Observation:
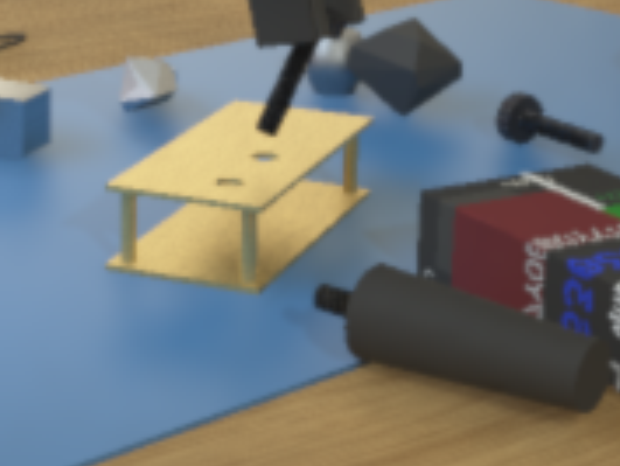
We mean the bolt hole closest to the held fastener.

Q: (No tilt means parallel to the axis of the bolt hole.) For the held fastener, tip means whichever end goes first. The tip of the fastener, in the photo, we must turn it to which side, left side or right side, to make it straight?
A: right
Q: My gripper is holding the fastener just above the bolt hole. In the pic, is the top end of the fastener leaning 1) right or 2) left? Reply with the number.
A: 1
